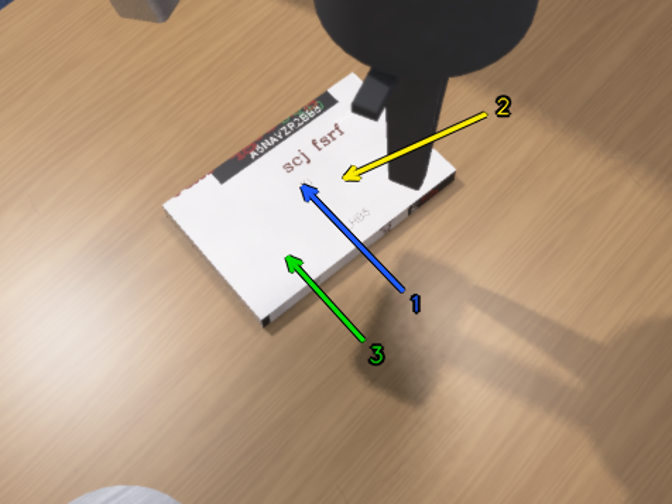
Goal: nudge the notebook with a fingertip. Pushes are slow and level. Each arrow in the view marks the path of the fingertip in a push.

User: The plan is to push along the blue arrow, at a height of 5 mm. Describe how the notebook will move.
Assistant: It slides along with almost no turn.
